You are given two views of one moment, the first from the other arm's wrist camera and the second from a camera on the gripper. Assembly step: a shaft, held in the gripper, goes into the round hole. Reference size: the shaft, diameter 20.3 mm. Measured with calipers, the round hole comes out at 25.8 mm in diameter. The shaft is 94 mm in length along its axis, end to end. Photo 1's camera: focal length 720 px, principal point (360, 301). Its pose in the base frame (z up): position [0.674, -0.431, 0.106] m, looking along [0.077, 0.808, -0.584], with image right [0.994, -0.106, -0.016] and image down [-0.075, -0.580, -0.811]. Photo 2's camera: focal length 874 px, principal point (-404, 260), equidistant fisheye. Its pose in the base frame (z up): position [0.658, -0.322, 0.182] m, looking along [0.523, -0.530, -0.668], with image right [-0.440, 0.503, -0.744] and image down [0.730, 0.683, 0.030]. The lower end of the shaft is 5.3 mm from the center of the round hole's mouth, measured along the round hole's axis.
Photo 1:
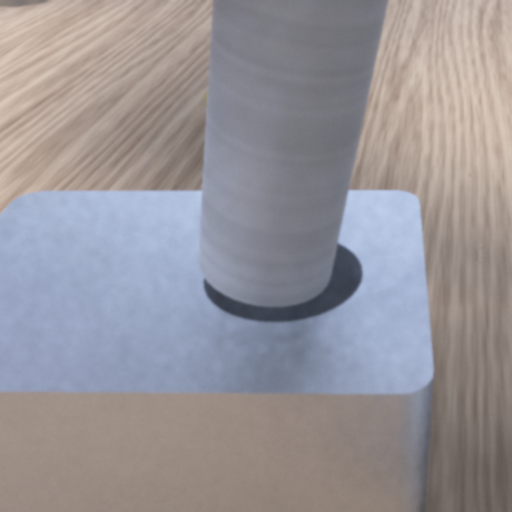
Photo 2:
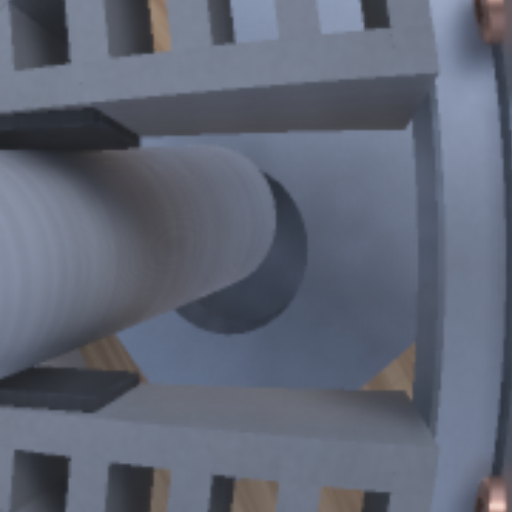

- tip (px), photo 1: (265, 262)
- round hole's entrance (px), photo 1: (283, 274)
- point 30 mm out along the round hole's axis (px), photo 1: (266, 92)
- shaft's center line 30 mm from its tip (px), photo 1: (290, 76)
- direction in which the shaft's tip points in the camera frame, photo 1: [-0.19, 0.75, 0.63]
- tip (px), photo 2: (213, 216)
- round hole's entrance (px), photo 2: (228, 248)
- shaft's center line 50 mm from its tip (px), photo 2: (54, 249)
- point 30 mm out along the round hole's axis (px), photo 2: (201, 253)
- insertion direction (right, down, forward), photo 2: [0.74, -0.03, 0.67]
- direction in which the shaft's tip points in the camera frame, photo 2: [0.86, -0.11, 0.50]
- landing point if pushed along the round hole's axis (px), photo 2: (217, 216)
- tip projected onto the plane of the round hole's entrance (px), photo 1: (269, 291)

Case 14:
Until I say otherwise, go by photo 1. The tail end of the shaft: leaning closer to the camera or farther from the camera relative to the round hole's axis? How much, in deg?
closer, 6°

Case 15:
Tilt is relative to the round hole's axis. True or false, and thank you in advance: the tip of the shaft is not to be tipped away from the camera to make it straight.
True

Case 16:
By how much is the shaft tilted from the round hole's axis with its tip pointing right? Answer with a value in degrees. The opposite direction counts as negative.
-11

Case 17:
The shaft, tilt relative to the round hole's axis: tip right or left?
left

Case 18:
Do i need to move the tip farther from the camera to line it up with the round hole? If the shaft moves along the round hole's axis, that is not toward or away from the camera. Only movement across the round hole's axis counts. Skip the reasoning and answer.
yes
